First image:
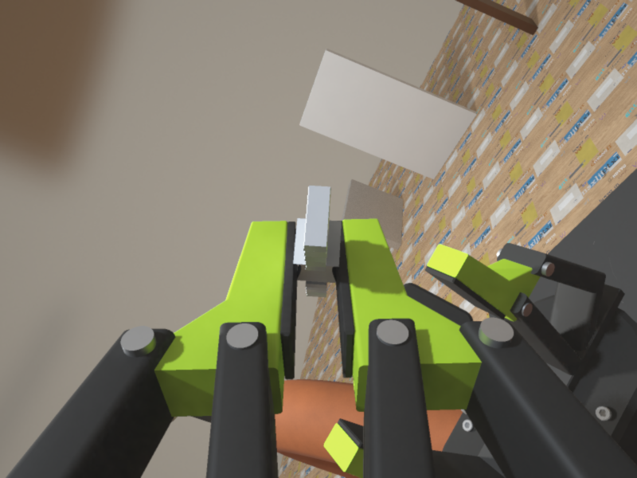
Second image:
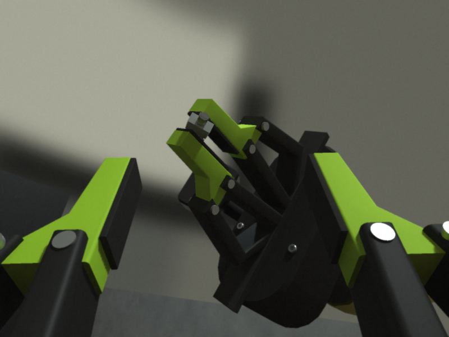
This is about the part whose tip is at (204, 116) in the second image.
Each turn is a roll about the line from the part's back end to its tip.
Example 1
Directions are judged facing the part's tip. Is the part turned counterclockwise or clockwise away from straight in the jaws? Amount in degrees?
counterclockwise, 5°
